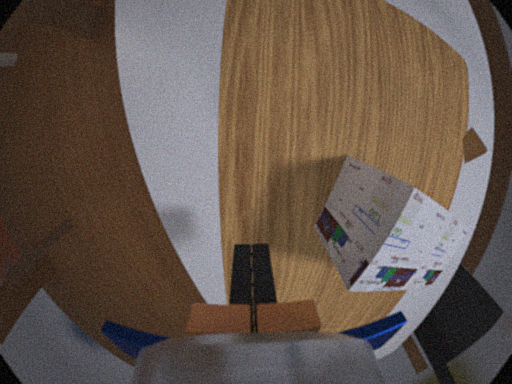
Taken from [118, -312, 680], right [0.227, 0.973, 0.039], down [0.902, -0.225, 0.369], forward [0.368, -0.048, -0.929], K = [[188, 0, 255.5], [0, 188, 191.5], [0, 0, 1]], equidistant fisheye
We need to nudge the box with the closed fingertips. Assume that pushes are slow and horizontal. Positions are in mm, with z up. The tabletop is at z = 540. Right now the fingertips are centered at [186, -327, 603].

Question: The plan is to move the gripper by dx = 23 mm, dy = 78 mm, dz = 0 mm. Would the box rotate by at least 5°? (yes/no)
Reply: no

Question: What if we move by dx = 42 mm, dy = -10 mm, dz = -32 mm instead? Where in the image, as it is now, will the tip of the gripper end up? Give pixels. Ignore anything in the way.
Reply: [251, 271]

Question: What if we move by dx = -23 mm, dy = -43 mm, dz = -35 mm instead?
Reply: [182, 209]
